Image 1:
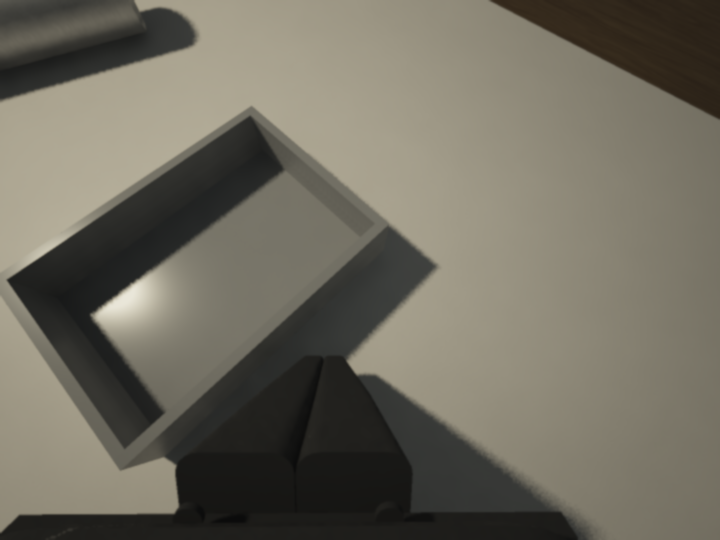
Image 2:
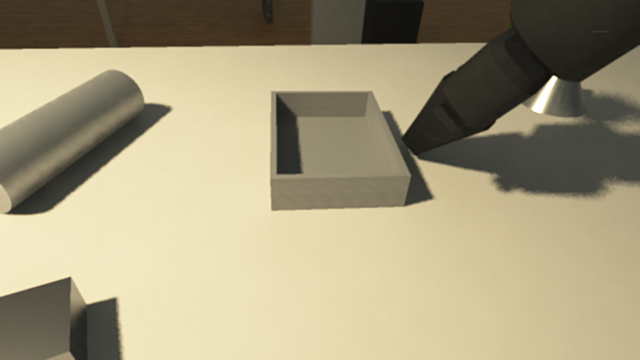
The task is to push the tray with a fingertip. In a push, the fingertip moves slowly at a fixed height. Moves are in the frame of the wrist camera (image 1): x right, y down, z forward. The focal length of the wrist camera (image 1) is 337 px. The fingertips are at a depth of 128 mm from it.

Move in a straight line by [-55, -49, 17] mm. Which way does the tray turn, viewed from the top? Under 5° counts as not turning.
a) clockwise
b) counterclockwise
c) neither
c

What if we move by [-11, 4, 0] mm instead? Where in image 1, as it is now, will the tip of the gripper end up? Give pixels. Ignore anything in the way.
[294, 385]

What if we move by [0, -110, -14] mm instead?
[319, 60]

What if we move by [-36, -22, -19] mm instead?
[206, 326]
